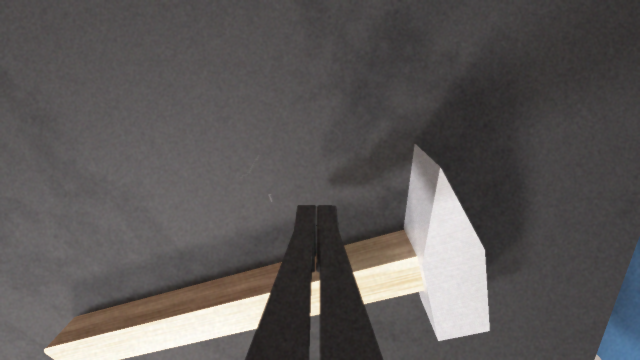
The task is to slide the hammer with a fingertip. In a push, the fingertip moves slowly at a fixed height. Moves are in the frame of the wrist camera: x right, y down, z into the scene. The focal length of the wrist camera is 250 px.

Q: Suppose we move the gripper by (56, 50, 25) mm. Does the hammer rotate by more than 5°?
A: Yes.
